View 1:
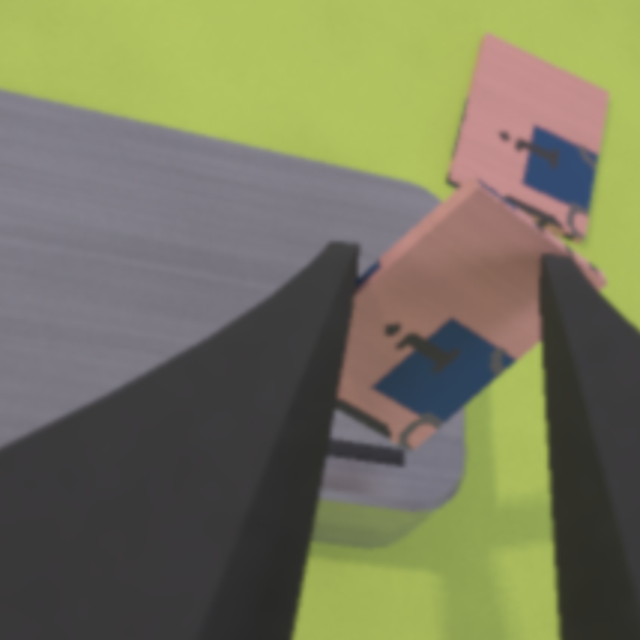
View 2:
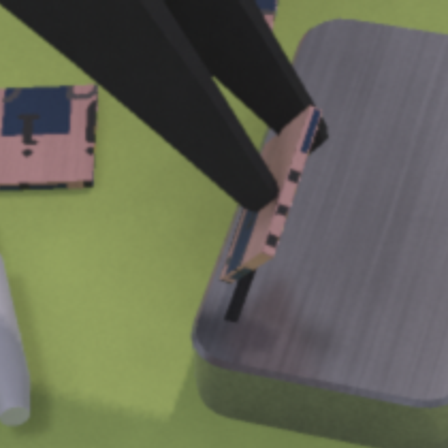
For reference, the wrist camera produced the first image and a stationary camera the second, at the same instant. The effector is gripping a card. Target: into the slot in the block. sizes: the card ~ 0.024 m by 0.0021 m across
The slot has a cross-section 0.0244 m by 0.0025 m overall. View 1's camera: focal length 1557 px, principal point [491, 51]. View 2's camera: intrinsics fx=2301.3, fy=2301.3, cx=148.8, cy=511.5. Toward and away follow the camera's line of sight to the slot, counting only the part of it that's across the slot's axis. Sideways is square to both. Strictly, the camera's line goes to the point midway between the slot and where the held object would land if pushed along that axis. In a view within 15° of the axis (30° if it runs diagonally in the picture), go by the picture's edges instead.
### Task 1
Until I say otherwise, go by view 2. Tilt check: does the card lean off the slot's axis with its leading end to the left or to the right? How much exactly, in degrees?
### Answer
Left, 13°

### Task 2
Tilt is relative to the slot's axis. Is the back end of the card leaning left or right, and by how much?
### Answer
Right, 13°

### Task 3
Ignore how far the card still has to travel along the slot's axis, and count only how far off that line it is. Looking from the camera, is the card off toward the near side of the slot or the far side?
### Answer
Far side

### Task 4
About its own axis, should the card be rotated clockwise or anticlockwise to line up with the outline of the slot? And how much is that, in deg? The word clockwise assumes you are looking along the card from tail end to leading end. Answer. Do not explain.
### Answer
0°

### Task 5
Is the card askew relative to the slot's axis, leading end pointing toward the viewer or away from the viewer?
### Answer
Away

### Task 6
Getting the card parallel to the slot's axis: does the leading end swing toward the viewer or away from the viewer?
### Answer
Toward
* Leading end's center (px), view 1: [340, 407]
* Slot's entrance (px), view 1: [313, 444]
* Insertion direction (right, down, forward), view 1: [-0.45, 0.55, 0.70]
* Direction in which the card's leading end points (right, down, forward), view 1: [-0.73, 0.66, 0.18]
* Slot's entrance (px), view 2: [250, 266]
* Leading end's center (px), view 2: [247, 214]
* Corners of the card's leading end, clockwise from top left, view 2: [264, 145], [275, 149], [230, 284], [218, 280]
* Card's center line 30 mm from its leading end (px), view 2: [289, 183]
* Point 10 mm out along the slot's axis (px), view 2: [247, 228]
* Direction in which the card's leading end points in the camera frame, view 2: [-0.17, 0.03, 0.98]
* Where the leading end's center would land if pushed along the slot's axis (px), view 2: [250, 260]
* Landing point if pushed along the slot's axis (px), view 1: [303, 445]
